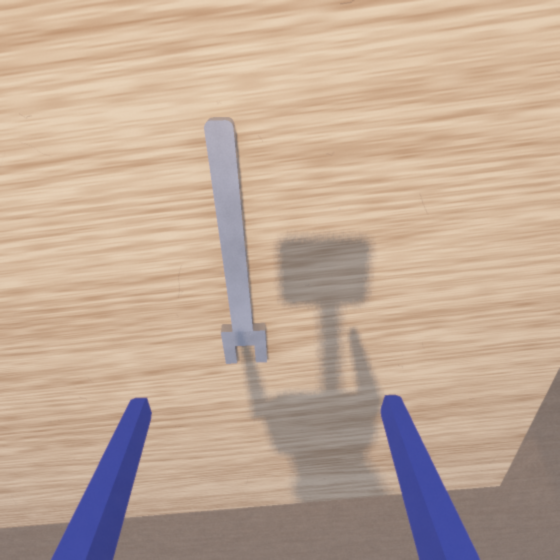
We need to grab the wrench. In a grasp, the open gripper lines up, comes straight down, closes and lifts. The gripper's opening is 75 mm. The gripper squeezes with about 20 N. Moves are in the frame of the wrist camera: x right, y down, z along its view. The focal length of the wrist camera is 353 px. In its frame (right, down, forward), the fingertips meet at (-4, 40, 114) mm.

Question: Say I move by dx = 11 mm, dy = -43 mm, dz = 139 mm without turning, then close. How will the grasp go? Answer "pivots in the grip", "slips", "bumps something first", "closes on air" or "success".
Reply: bumps something first
